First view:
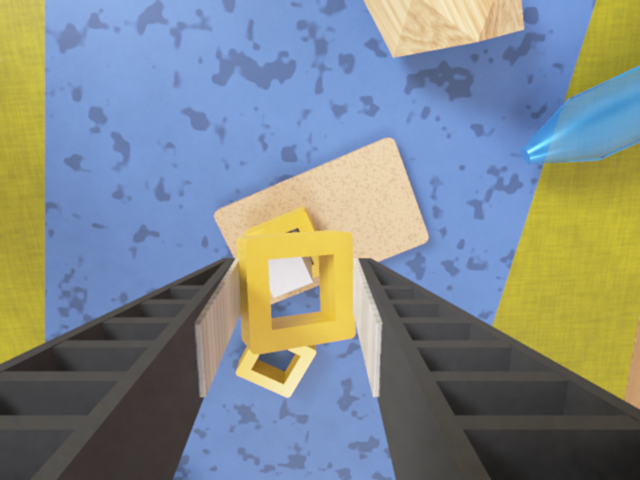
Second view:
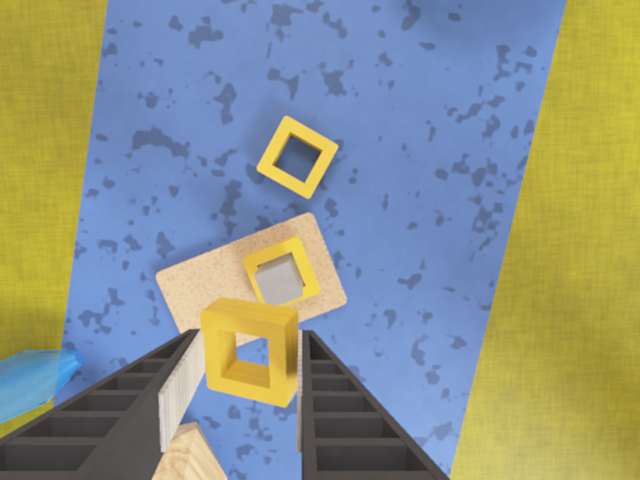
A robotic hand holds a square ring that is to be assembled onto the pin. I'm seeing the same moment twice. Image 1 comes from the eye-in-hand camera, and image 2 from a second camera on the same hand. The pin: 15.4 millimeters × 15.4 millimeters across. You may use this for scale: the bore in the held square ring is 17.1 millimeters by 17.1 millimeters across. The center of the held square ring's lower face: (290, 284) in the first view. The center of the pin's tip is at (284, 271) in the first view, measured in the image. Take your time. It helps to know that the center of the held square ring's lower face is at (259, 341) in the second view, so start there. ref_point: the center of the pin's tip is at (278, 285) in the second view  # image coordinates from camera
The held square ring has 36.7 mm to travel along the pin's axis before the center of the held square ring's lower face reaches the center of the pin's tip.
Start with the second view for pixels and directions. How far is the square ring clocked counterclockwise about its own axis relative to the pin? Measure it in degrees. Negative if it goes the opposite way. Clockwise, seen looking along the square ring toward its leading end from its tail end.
-23
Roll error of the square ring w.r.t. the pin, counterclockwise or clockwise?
clockwise
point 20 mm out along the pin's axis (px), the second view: (274, 298)
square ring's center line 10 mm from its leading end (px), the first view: (303, 291)
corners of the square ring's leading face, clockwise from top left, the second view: (218, 295), (298, 308), (300, 387), (224, 370)
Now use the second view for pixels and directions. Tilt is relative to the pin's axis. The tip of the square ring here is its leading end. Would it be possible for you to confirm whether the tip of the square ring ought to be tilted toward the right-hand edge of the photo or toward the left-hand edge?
It ought to be tilted toward the left-hand edge.
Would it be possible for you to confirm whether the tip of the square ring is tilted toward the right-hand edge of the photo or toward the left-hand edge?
It is tilted toward the right-hand edge.
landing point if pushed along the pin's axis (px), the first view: (293, 245)
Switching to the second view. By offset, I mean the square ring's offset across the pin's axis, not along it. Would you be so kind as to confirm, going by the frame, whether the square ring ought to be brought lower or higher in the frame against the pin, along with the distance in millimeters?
Higher, 10 mm
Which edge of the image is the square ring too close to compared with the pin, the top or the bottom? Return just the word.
bottom
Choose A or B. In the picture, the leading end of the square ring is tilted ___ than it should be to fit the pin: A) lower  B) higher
B
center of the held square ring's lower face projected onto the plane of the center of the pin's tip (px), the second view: (269, 309)
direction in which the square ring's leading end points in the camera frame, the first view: [-0.37, -0.06, 0.93]
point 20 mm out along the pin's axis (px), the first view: (281, 293)
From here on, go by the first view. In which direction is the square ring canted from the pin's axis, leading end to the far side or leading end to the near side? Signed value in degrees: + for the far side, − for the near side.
14
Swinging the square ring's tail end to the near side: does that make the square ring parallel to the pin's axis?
no
